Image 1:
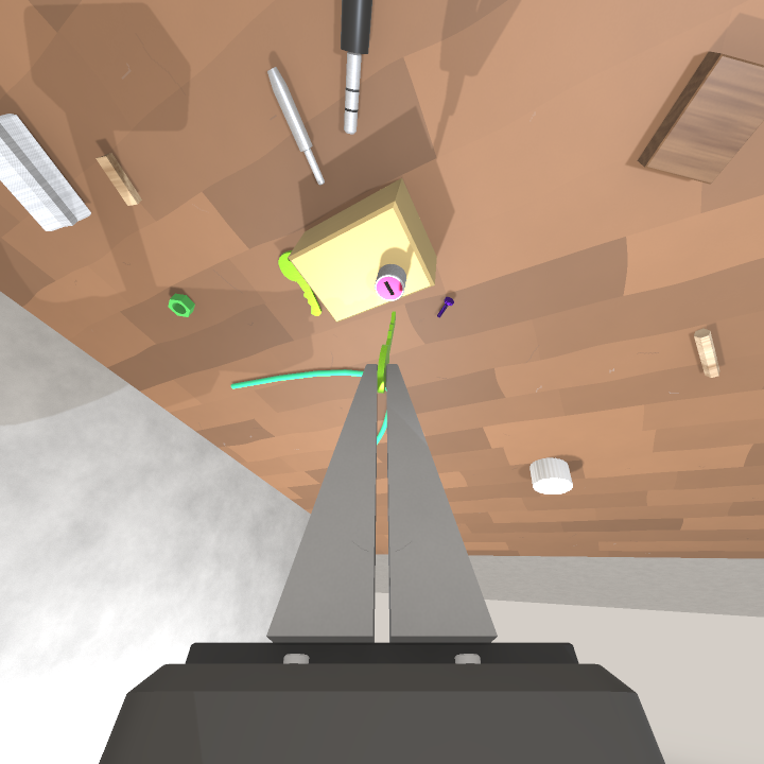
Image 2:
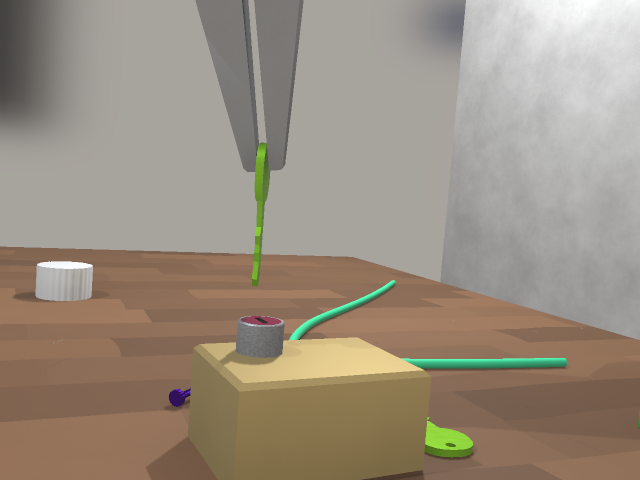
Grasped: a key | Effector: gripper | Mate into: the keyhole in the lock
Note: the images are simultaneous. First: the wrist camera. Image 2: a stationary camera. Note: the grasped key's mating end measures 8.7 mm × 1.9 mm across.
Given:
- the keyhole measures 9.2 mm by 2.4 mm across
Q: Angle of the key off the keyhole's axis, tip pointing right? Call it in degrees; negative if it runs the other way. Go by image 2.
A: 0.0

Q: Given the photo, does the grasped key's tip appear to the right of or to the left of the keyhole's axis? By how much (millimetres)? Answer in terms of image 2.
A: Left, 3.2 mm

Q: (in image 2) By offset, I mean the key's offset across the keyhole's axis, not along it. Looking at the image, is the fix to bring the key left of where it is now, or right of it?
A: The fix is to bring it right.

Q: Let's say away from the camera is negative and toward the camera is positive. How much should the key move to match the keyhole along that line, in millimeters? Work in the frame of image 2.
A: +9.4 mm

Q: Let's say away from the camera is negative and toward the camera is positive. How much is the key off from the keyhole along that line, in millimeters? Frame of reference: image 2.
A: -9.4 mm

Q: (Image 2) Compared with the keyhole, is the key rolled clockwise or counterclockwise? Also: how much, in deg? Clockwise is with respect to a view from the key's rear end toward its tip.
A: Clockwise, 28.5°

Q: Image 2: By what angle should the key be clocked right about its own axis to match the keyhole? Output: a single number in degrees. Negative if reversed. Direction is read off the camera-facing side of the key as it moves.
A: +28.5

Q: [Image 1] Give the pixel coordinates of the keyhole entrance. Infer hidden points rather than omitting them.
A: (389, 288)

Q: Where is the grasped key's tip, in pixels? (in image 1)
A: (394, 314)

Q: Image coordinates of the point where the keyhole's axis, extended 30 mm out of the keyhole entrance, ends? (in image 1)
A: (381, 321)

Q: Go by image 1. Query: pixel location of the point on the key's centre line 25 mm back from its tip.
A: (388, 344)

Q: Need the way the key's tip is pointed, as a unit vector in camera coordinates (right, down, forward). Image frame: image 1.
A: [0.14, -0.73, 0.66]

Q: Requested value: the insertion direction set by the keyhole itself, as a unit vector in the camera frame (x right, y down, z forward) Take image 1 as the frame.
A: [0.14, -0.73, 0.66]

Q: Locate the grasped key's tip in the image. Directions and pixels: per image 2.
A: (255, 285)

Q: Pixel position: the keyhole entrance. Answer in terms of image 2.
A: (261, 320)

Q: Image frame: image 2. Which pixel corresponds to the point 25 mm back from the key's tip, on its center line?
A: (259, 219)

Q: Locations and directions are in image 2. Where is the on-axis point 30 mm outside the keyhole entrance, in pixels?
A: (267, 238)

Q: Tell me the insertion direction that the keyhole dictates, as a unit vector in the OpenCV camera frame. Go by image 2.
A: [-0.08, 0.99, 0.07]

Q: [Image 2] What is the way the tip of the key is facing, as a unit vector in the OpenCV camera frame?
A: [-0.08, 0.99, 0.07]

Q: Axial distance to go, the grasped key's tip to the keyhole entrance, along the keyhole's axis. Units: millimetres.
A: 11.1 mm

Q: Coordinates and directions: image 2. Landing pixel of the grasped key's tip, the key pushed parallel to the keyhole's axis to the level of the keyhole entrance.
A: (253, 314)

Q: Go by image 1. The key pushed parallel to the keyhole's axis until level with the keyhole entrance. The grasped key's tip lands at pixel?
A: (396, 302)
